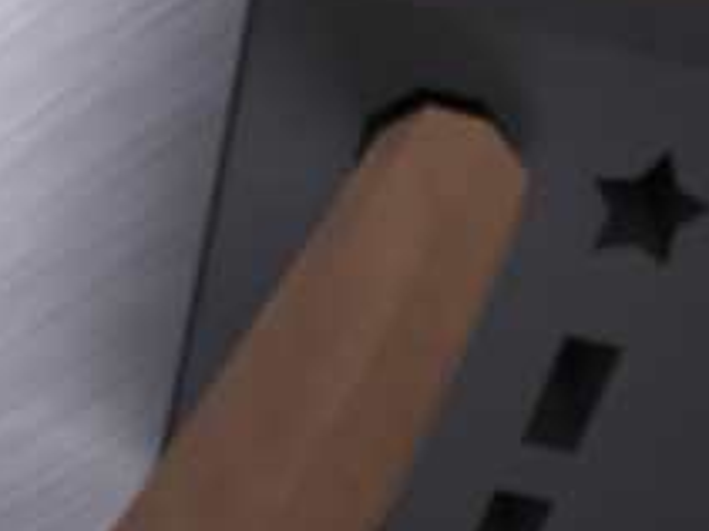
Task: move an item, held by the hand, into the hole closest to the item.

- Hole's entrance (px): (433, 161)
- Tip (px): (448, 180)
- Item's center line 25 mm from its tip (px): (379, 309)
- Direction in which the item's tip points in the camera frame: [0.52, -0.54, 0.66]

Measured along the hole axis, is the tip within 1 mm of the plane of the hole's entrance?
No
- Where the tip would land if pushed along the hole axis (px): (447, 148)

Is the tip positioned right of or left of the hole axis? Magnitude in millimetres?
1.8 mm right

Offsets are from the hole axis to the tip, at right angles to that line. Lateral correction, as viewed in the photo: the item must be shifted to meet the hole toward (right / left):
Left

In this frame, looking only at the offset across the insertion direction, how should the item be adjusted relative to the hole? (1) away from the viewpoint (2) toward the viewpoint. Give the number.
1

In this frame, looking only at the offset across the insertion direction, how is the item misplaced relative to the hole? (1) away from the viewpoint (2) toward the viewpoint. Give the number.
2

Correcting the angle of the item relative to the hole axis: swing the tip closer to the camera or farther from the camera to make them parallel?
Farther

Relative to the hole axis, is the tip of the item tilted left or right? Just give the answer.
Right

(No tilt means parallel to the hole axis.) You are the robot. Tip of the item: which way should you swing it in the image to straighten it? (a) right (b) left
b
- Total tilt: 18 degrees
